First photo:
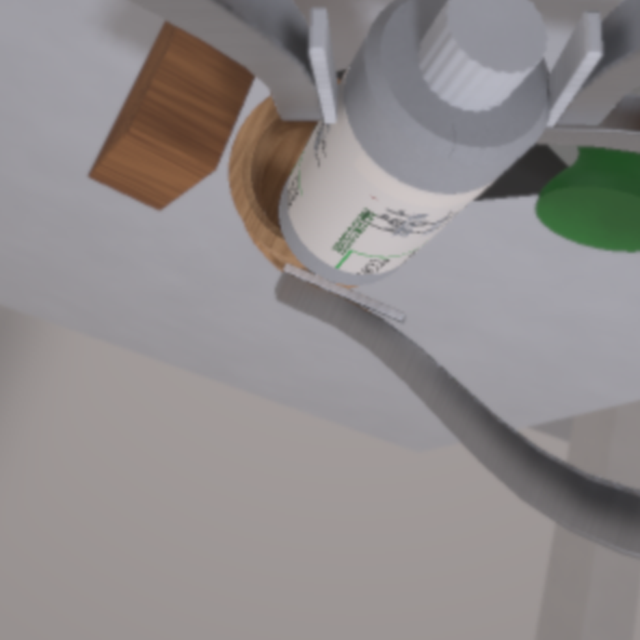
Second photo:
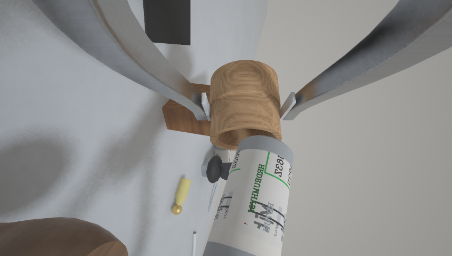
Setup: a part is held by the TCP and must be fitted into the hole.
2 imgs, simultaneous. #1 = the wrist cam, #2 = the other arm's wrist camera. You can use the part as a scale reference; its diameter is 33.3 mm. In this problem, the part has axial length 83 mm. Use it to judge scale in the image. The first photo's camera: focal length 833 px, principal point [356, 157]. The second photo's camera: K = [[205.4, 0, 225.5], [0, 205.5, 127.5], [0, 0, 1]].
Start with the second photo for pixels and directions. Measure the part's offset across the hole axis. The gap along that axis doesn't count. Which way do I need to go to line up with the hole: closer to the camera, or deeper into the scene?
Deeper into the scene.
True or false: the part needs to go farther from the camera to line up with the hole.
True
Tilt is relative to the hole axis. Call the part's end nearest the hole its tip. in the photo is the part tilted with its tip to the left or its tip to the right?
right
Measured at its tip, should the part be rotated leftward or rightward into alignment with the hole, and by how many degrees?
Leftward, 14.9°
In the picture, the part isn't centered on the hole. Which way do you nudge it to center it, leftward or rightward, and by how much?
Leftward, 12.7 mm
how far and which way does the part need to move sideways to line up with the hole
12.7 mm left
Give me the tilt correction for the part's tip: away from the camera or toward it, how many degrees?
Toward the camera, 14.7°
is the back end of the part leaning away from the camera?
no
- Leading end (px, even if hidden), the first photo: [346, 219]
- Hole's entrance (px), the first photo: [323, 168]
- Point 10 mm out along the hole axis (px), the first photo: [320, 157]
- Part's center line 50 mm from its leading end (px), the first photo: [420, 125]
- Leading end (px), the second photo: [265, 149]
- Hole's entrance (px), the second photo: [245, 140]
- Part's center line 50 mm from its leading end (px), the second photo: [245, 237]
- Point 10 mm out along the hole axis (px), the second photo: [245, 154]
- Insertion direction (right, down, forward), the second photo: [0.01, -0.92, 0.40]
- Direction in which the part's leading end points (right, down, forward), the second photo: [0.30, -0.77, 0.56]
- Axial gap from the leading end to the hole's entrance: 10.3 mm
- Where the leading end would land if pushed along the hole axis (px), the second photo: [264, 134]
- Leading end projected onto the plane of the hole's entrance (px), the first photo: [348, 227]
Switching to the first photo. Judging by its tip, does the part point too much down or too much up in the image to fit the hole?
down
